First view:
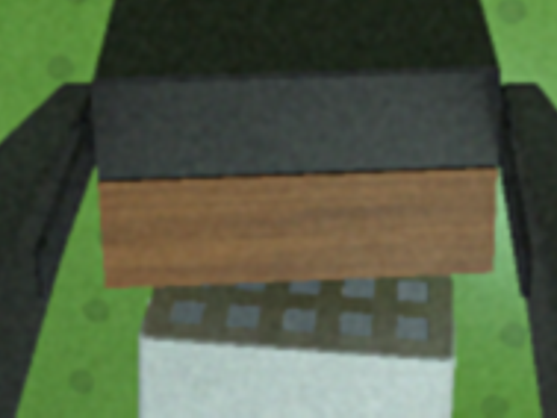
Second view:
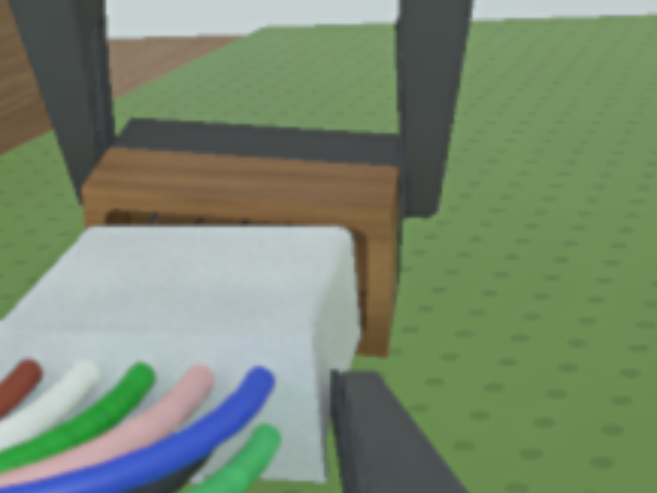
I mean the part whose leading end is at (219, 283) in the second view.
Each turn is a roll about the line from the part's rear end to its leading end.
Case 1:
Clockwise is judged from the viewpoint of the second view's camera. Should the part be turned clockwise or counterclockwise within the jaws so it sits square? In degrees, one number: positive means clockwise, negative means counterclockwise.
5
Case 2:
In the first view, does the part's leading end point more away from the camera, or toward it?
toward
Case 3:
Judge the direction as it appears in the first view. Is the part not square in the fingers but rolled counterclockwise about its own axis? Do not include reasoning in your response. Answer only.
no
